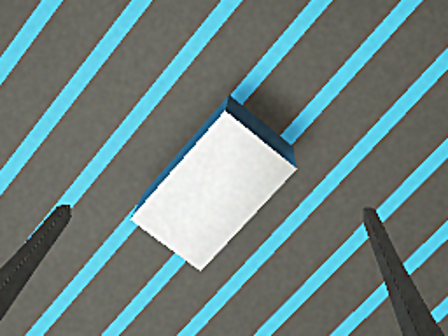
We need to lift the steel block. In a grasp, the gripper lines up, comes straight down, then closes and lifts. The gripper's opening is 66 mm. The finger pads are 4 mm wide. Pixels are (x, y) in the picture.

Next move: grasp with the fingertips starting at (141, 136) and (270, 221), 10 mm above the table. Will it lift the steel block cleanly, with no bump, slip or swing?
Yes
